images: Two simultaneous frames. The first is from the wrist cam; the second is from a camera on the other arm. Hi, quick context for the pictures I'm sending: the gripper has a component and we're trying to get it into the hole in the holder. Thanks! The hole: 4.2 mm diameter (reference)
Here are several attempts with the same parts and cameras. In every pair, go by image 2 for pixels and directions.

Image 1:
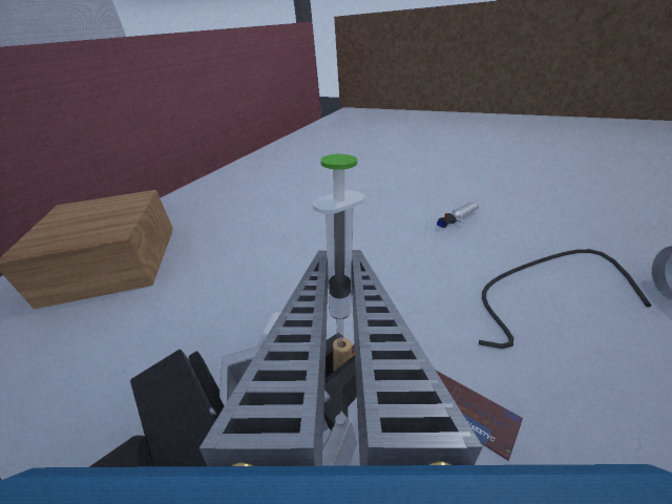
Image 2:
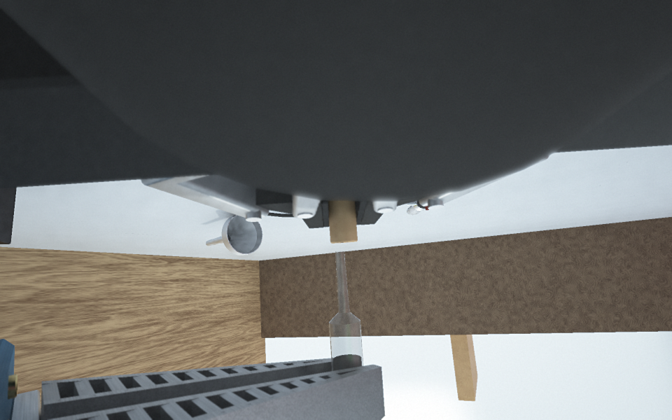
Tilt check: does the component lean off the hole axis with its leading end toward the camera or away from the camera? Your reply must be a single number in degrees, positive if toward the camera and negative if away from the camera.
0

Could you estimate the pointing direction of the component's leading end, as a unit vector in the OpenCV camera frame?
[-0.07, -0.99, 0.12]

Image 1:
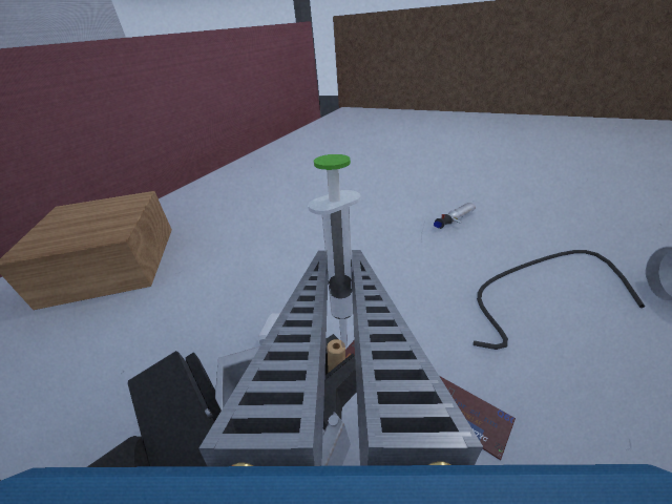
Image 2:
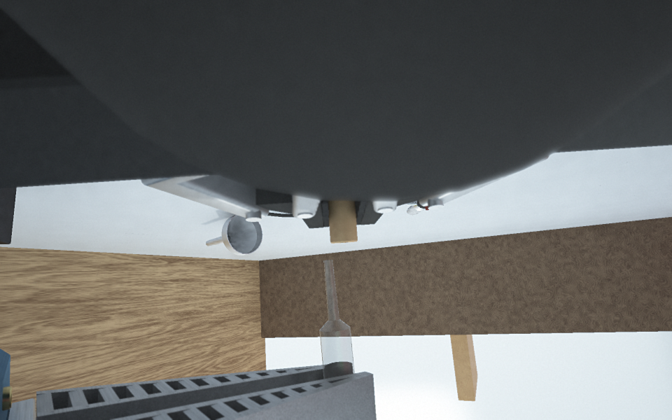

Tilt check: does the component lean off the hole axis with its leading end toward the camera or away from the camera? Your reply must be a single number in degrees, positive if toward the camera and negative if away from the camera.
-2

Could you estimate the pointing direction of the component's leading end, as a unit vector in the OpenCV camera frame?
[-0.10, -0.98, 0.15]

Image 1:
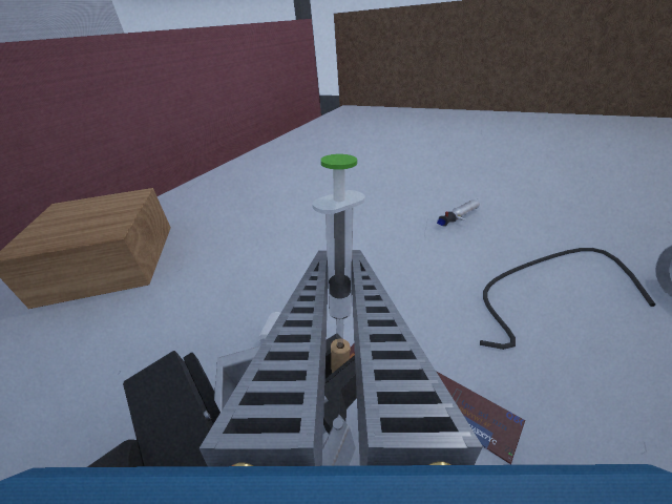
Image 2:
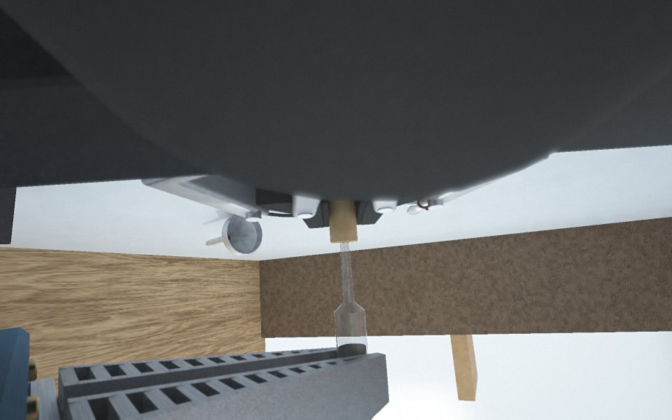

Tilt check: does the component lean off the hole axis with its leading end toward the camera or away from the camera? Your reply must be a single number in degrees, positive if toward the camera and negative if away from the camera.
0

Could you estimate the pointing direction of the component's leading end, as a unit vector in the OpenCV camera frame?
[-0.07, -0.99, 0.11]

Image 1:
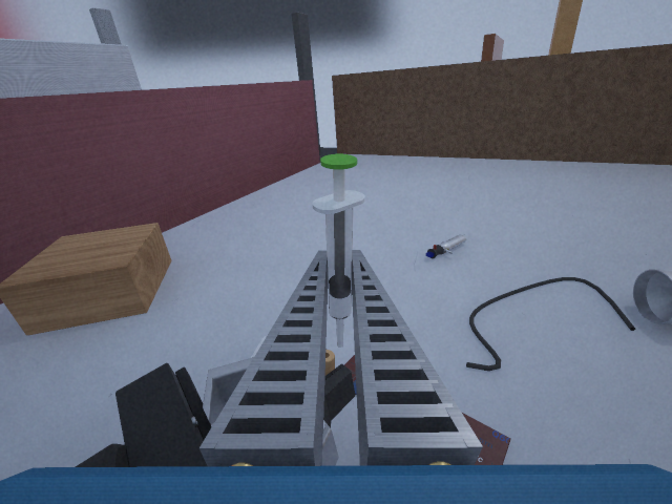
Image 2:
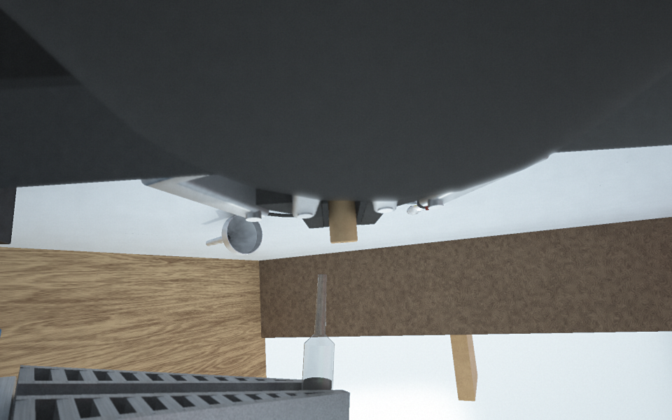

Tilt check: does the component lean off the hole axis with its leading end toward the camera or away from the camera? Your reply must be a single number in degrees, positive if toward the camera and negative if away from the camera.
-5

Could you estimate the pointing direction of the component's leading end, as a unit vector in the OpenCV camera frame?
[0.04, -0.98, 0.20]

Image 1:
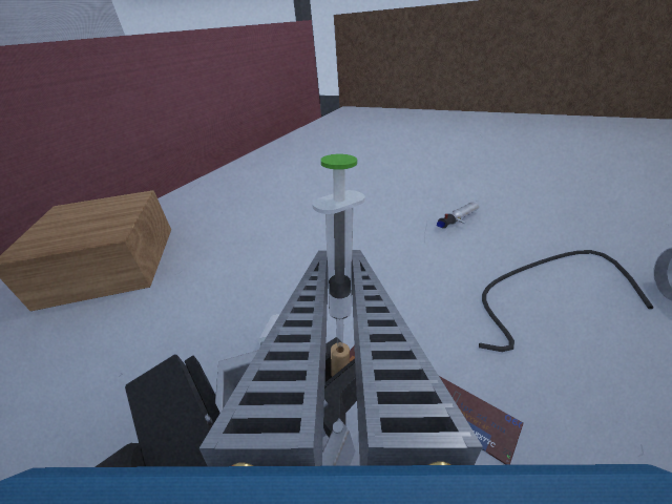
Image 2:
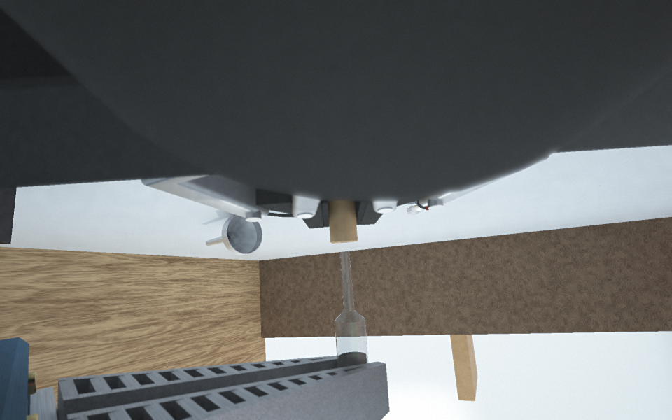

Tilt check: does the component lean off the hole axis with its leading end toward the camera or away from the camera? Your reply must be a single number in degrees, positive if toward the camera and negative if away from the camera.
0

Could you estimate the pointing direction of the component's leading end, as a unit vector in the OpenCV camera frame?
[-0.07, -0.99, 0.11]
